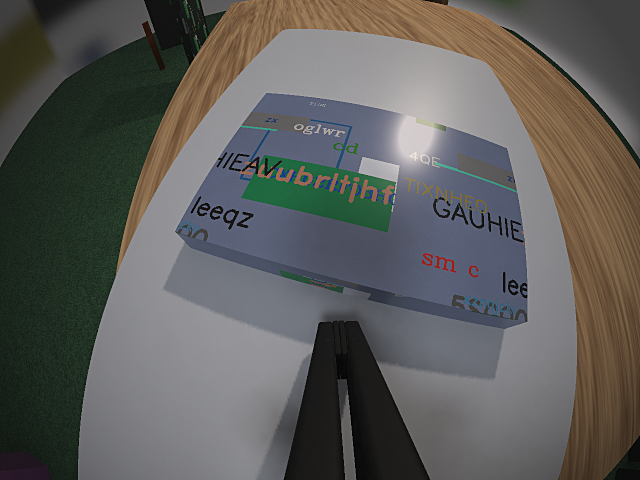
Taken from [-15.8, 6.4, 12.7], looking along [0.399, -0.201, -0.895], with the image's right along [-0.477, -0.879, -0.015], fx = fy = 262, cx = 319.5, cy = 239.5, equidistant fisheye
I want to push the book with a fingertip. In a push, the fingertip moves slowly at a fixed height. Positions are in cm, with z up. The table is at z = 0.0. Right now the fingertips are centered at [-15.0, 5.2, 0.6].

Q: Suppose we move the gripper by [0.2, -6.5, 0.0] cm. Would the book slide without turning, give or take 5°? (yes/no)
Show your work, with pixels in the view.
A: The push goes from [338, 333] to [442, 264].
In the view, it goes mostly right.
The center of mass is at [374, 185]. Projected to the push's height, it's at [373, 189].
The push's line passes below the center of mass.
Pushing right, below the center of mass, turns it counterclockwise.
Answer: no

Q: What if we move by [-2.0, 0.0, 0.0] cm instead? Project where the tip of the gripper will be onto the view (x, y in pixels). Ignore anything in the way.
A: [359, 370]

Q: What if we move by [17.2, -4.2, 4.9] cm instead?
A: [266, 50]

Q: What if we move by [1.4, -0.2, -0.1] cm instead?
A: [327, 306]

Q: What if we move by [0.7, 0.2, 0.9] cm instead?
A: [326, 320]
